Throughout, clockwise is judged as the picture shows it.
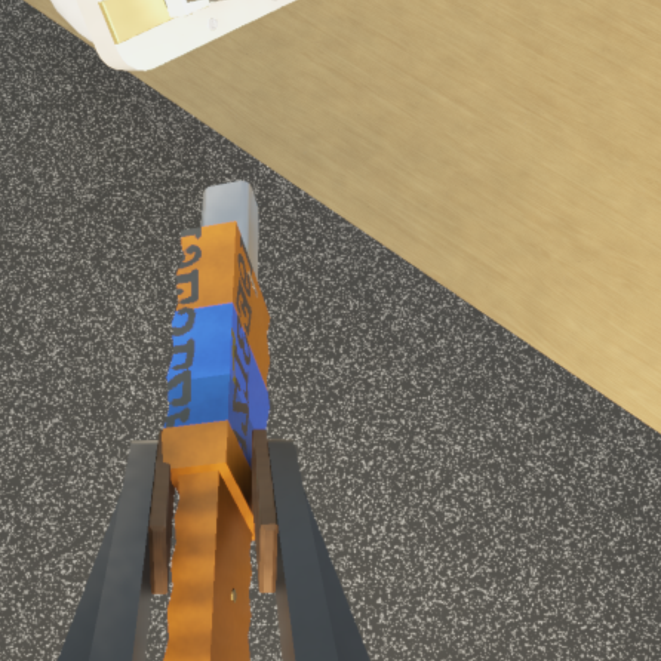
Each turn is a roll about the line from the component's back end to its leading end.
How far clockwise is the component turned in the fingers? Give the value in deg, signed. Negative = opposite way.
-16
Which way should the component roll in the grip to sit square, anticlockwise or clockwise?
Clockwise
